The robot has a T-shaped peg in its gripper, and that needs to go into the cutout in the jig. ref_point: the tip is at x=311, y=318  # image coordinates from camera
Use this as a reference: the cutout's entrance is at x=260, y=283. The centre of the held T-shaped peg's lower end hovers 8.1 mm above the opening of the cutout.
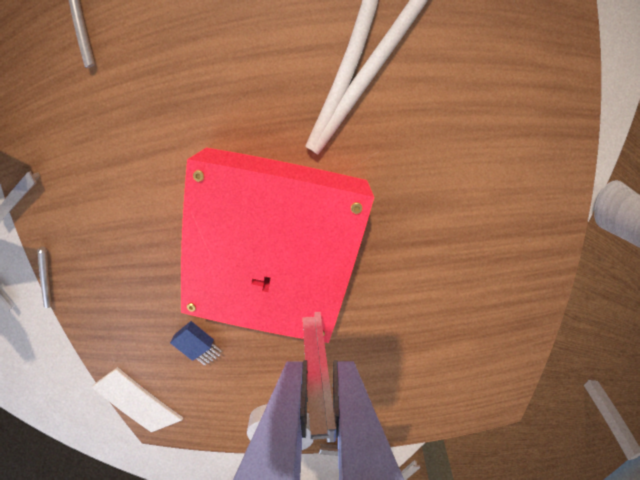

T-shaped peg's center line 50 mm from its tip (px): x=321, y=416
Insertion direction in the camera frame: [0.01, -0.44, 0.90]
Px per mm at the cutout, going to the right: 2.3
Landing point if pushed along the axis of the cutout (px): x=312, y=307
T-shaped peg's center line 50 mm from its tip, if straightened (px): x=307, y=416

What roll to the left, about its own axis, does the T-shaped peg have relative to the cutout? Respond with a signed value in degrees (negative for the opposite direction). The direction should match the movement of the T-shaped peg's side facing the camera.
+13

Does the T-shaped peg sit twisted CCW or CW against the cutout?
It sits twisted 13° CCW.

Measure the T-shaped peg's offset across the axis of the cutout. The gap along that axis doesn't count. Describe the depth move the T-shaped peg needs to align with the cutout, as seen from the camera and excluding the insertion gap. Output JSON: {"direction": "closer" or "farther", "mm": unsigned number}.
{"direction": "closer", "mm": 8}

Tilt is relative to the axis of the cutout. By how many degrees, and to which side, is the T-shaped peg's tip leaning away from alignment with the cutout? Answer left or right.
5 degrees, left
